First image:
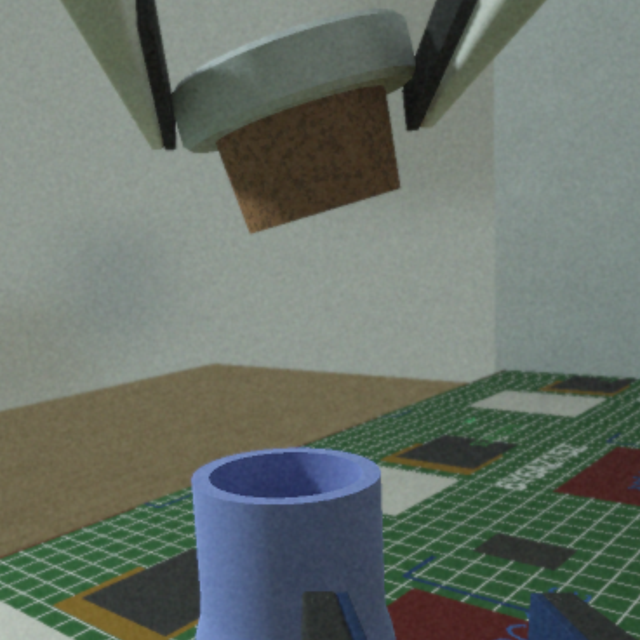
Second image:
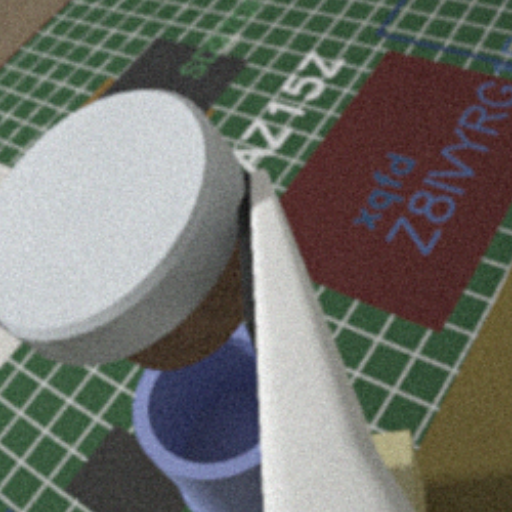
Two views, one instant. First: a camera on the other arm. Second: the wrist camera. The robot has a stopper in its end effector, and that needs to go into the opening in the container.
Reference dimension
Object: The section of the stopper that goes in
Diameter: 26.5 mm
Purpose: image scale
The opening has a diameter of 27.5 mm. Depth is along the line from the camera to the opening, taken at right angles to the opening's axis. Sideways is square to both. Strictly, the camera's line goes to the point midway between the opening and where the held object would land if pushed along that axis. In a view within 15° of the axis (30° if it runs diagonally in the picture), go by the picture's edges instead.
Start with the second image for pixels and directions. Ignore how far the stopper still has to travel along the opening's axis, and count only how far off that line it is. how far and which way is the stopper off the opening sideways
5 mm right
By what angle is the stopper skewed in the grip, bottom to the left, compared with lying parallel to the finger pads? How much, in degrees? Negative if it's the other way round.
-13
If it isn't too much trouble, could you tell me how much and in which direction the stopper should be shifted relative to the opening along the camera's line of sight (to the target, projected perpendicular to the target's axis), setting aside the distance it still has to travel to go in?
10 mm away from the camera
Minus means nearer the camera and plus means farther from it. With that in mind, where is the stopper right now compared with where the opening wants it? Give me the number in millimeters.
-10 mm
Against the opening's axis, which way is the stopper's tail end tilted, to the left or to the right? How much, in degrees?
12° left
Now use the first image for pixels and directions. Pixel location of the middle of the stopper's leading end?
[323, 211]
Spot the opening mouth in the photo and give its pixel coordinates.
[284, 472]
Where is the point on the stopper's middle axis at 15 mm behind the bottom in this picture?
[298, 117]
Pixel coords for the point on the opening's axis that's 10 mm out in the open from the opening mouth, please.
[281, 418]
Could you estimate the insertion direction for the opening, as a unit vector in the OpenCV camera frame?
[0.07, 0.98, 0.18]
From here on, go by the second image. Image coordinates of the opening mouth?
[214, 398]
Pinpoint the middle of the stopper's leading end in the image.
[182, 293]
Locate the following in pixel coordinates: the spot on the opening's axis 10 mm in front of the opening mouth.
[198, 374]
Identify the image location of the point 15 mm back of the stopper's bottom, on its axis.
[123, 239]
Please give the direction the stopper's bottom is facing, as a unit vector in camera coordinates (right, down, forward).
[0.48, 0.59, 0.65]
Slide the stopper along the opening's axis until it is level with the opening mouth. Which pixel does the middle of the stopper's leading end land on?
[261, 422]
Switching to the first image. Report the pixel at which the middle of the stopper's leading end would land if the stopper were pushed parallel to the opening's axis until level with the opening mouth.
[335, 483]
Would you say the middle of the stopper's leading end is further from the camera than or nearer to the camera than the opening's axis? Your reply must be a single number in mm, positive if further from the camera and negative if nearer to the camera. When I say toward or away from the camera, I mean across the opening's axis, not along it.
-7
